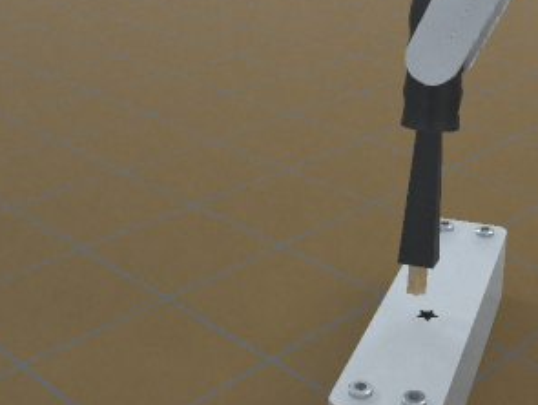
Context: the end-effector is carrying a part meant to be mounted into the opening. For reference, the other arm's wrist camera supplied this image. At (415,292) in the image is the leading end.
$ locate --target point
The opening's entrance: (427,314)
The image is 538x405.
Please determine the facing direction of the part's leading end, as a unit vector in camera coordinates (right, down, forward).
[-0.07, 0.96, 0.29]
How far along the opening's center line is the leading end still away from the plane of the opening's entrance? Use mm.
4.4 mm
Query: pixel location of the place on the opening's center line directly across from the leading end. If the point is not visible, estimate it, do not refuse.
(428,297)
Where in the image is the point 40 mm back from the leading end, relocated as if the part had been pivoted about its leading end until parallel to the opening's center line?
(422,121)
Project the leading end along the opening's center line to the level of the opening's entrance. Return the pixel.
(415,309)
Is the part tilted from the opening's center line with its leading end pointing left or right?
left
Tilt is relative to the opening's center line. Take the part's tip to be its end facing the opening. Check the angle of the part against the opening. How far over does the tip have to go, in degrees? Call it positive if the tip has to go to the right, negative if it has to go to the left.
+2°
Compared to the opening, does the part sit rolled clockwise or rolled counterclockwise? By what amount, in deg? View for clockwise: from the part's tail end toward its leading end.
Can't tell exactly from this view: somewhere between 21° clockwise and 21° counterclockwise. A closer look or another angle would help.
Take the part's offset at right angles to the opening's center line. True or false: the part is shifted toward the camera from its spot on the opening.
False
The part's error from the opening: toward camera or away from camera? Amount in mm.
Away from camera, 1.9 mm.
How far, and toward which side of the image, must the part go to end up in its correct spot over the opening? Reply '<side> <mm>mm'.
right 2.7mm
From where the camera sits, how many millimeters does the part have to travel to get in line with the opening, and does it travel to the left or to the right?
2.7 mm, to the right
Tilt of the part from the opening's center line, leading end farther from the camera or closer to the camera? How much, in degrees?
closer, 8°
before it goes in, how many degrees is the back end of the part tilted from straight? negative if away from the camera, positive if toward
-8°
